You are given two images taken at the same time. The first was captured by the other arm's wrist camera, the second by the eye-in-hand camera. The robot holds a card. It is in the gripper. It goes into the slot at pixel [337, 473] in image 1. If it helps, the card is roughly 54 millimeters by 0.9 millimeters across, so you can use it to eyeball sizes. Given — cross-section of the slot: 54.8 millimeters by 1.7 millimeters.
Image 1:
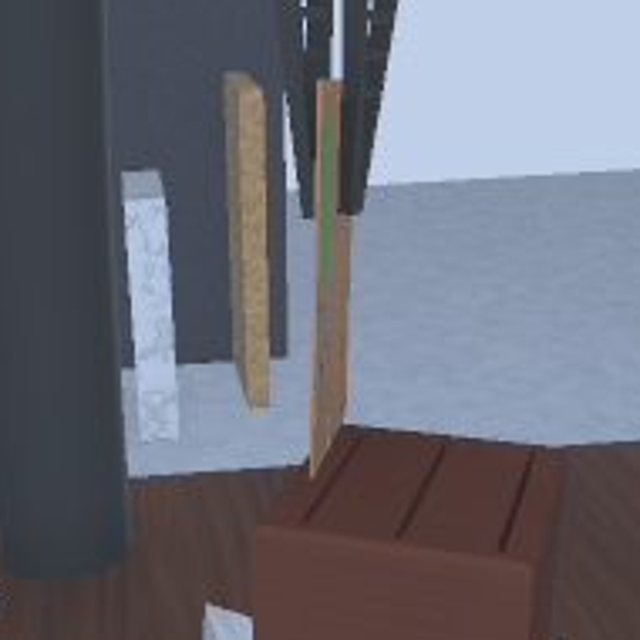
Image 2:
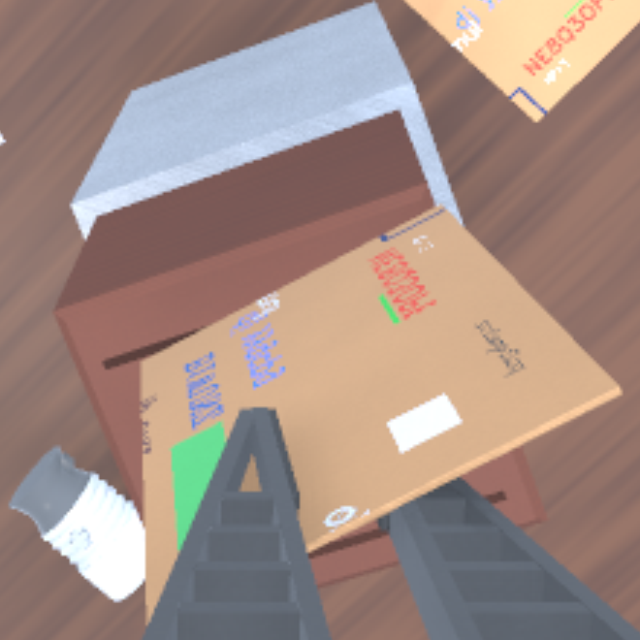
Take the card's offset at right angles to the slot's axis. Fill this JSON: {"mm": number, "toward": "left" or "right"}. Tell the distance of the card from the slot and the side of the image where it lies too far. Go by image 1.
{"mm": 2, "toward": "left"}

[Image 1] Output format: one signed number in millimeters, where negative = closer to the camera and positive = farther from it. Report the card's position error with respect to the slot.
8

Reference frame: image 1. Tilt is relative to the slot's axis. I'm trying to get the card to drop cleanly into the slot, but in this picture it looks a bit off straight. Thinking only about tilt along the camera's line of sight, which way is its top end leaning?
Away from the camera

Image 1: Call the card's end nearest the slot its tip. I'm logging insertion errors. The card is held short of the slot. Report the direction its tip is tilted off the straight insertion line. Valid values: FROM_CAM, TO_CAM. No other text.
TO_CAM

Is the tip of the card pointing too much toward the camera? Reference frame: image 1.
Yes
